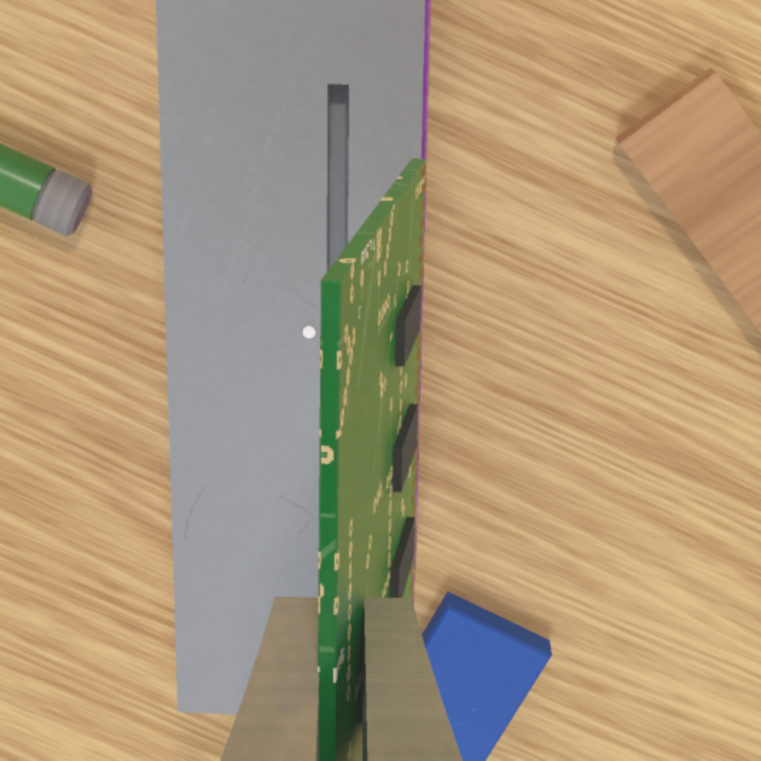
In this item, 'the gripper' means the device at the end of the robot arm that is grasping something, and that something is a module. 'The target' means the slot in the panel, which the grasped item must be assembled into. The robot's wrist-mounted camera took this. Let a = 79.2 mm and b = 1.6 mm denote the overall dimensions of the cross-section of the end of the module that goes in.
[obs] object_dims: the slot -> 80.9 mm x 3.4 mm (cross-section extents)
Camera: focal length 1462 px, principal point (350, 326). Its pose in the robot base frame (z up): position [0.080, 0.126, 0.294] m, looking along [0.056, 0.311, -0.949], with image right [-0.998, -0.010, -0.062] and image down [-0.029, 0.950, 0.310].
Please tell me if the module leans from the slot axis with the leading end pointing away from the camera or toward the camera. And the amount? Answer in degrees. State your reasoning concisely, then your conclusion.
Leading end at (410, 476)
50 mm back along its center line: (343, 678)
If it were straight, that would be at (397, 699)
The difference has a component of 11.2 px toward the camera
At about 9.58 px/mm, that's 11.2 / 9.58 = 1.2 mm
Its back end leans asin(1.2 / 50) = 1° that way, so its leading end points away from the camera
So: away, 1°
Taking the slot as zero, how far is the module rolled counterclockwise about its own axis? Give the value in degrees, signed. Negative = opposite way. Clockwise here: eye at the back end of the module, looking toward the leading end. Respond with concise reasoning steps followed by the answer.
Across its leading end, its midline runs from (404, 475) to (416, 476)
Matched to the slot, that would run from (404, 475) to (416, 476)
So it's rolled about 0°
So: 0
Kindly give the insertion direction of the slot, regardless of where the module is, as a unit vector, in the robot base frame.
[0.00, 0.00, -1.00]
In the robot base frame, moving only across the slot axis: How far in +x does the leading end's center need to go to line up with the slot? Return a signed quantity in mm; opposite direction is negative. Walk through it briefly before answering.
Move right ≈ -13.1 mm, along [-0.99, 0.12, 0.00]
Move away from the camera ≈ 3.1 mm, along [0.12, 0.99, 0.00]
x: -13.1 × -0.99 + 3.1 × 0.12 = 13.3 mm
So: 13.3
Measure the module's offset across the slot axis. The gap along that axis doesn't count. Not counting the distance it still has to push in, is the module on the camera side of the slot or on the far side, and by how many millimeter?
On the camera side, 3.1 mm.
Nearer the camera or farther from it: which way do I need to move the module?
Farther from it.
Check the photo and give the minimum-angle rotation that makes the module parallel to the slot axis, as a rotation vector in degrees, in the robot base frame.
[-2, -6, 0]
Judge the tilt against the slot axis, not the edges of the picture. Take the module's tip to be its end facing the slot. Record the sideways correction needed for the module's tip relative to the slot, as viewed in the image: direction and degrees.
Left, 6°
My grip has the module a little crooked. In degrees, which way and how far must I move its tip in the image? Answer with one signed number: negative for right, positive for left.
6°
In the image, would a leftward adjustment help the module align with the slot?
Yes
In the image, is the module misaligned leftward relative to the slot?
No
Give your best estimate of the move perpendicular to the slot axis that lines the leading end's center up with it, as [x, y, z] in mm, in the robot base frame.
[13.4, 1.5, 0.0]
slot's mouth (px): (336, 332)
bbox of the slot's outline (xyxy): [325, 84, 349, 555]
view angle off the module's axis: 23°
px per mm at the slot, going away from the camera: 5.8
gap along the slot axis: 60.0 mm
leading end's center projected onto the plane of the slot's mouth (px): (418, 326)
